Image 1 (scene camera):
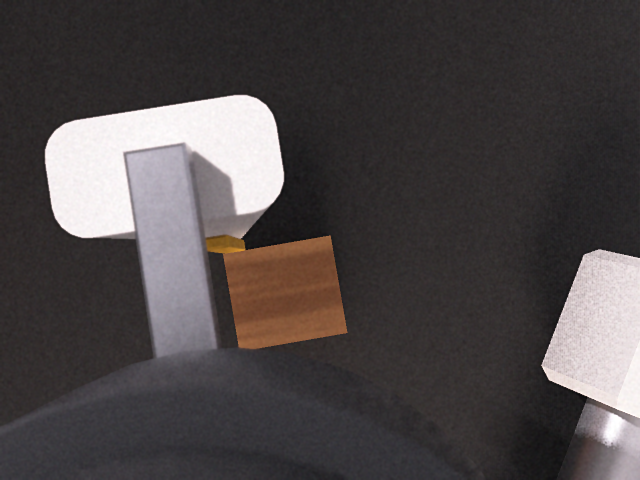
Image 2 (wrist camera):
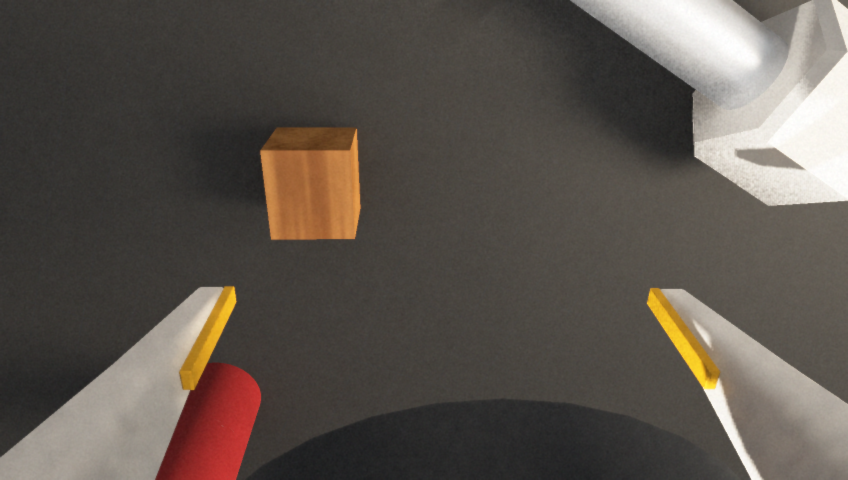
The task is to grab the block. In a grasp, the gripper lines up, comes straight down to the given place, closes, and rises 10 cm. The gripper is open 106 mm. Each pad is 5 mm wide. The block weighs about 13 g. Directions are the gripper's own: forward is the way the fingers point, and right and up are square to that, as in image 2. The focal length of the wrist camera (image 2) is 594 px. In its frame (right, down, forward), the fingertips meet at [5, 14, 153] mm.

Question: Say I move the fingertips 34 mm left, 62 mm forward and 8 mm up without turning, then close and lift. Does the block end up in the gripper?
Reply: Yes.
